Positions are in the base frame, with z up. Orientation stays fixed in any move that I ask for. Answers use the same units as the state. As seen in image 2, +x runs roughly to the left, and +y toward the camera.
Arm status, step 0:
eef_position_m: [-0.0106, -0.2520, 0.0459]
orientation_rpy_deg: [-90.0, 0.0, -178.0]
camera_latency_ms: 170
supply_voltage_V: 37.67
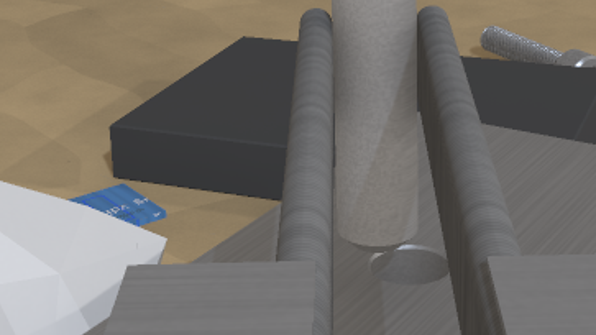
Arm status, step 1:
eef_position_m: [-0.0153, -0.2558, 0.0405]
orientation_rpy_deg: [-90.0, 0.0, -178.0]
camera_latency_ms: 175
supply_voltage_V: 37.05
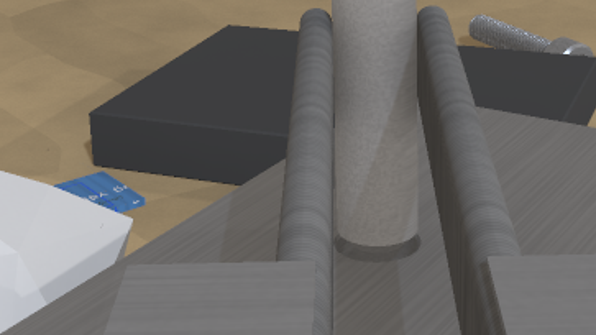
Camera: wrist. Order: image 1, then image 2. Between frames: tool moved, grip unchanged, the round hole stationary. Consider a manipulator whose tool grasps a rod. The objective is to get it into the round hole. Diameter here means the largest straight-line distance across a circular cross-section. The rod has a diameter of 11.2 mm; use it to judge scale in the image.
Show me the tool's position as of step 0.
[-0.0106, -0.2520, 0.0459]
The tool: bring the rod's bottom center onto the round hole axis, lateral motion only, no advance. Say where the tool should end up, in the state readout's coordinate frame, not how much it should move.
[-0.0152, -0.2558, 0.0405]
